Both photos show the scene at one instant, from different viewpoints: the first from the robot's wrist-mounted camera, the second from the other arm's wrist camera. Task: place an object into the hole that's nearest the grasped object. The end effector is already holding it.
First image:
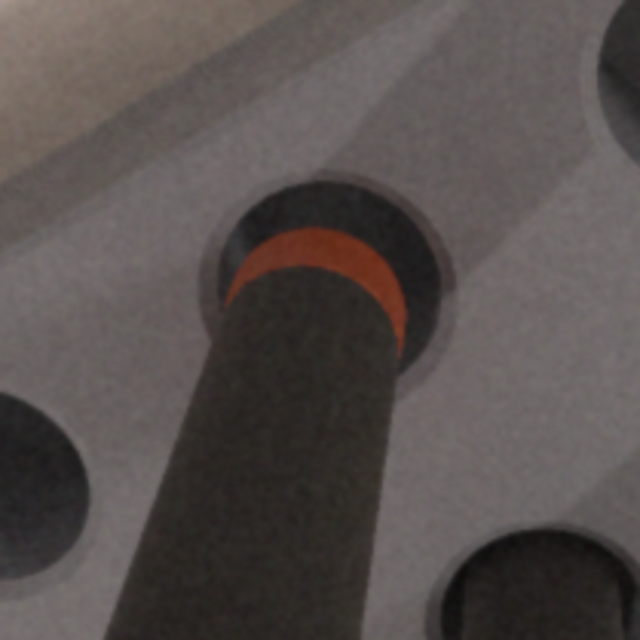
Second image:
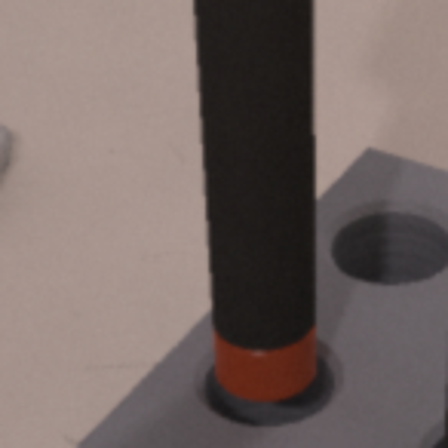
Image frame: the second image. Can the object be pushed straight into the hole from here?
Yes. It's lined up and straight, so slide it straight in.
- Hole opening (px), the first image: x=328, y=297
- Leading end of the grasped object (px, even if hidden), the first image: x=318, y=310
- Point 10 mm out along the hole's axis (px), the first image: x=319, y=334
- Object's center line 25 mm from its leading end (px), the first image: x=292, y=412
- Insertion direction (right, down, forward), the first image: [0.00, -0.50, 0.86]
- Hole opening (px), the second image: x=268, y=376
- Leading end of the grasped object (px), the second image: x=265, y=372
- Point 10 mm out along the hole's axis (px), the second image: x=266, y=329
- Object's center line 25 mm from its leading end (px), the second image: x=261, y=249
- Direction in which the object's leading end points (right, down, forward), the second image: [0.07, 0.65, 0.76]
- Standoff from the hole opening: 1.7 mm
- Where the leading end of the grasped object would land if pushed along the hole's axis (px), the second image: x=266, y=380
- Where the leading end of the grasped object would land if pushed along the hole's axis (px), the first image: x=319, y=303

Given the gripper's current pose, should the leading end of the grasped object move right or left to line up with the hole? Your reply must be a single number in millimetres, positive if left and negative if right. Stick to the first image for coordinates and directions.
-0.6
